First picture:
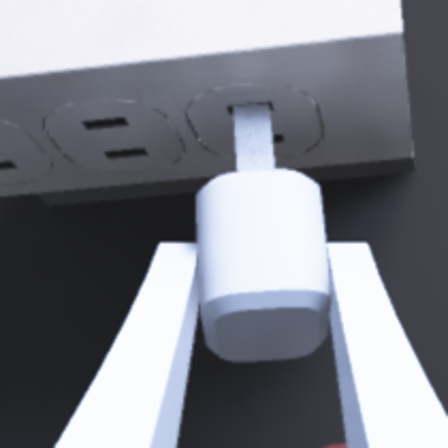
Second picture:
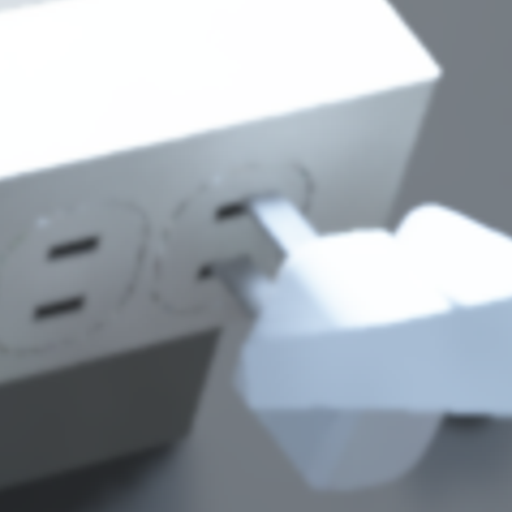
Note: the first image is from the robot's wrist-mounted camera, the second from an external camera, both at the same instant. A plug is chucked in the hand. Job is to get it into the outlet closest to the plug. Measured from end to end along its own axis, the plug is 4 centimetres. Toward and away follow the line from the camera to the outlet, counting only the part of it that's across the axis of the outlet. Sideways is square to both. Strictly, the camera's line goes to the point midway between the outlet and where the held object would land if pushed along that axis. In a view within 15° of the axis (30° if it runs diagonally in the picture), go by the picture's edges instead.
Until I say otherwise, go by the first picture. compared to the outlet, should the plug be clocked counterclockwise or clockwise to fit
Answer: counterclockwise
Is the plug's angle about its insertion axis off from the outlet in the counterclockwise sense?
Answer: No.
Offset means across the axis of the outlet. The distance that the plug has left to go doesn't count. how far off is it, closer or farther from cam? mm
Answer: closer, 4.1 mm
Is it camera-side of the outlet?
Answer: Yes.
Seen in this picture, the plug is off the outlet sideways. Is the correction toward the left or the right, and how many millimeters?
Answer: Toward the right, 0.9 mm
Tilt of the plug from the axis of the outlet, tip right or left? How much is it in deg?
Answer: left, 3 degrees
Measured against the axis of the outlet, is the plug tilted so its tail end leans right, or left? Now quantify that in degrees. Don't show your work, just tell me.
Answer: right, 3 degrees
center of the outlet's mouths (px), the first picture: [256, 124]
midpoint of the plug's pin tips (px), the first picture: [251, 123]
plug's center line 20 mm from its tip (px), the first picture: [259, 223]
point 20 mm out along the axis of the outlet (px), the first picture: [258, 223]
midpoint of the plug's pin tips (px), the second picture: [242, 228]
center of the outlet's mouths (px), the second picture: [231, 238]
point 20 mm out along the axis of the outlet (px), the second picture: [297, 336]
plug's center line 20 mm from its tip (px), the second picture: [318, 321]
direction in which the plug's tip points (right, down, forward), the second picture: [-0.44, -0.64, 0.63]
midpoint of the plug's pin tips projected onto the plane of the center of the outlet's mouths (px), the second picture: [236, 219]
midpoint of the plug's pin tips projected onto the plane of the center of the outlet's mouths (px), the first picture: [251, 114]
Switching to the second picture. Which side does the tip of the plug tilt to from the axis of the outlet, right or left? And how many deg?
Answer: left, 4 degrees
